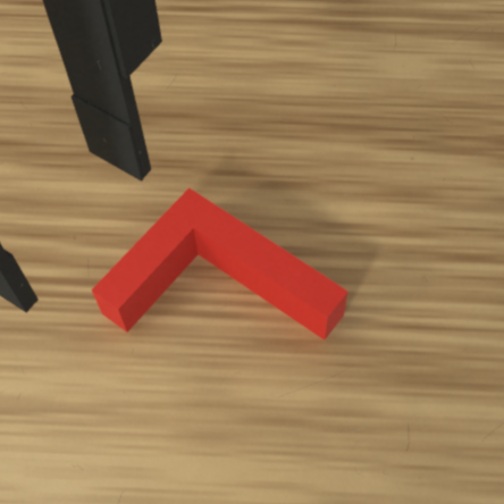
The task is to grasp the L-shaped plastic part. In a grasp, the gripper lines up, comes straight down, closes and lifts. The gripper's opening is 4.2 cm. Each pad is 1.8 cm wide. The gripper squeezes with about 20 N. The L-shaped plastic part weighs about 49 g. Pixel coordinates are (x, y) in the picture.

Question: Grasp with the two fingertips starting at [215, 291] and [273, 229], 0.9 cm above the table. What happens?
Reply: It's held firmly, and lifts cleanly.
